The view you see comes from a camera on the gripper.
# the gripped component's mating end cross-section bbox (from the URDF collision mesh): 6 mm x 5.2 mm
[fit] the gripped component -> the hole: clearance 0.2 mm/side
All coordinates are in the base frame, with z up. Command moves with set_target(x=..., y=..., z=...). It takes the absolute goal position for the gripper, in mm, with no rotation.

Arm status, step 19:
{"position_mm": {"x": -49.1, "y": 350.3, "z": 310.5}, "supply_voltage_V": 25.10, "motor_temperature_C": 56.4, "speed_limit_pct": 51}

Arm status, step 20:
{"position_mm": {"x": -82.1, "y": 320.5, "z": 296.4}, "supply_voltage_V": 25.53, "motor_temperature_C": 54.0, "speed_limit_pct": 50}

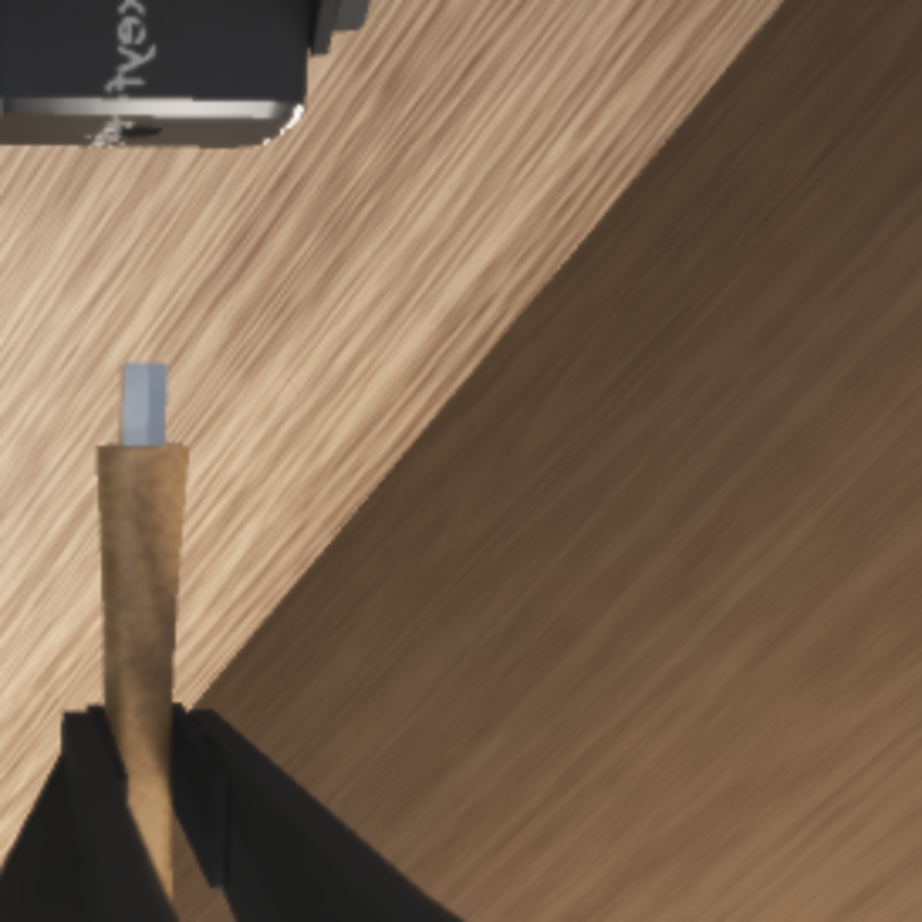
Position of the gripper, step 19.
{"x": -49.1, "y": 350.3, "z": 310.5}

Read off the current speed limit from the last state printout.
50%

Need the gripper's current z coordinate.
296.4 mm
